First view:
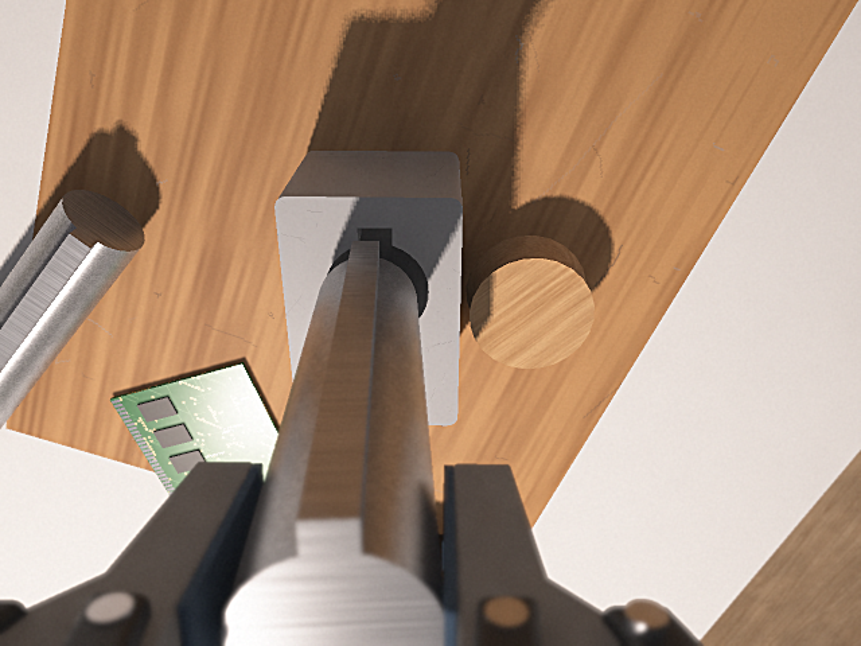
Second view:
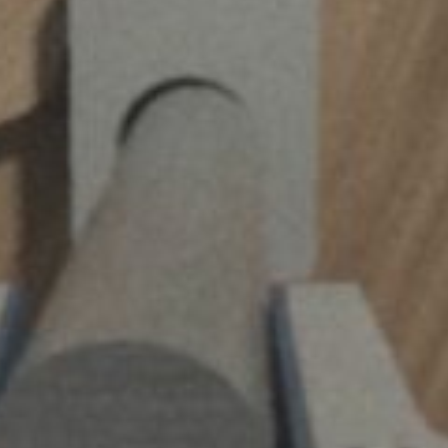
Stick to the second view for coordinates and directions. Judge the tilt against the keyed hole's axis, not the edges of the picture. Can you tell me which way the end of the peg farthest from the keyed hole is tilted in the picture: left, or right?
Left

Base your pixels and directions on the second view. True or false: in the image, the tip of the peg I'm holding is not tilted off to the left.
True

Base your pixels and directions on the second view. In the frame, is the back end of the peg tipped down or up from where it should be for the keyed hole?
down

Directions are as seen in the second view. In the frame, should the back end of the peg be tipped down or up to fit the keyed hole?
up

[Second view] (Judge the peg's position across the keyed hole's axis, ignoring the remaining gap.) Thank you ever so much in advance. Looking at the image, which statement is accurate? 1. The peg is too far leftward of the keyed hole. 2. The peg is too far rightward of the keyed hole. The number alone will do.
2
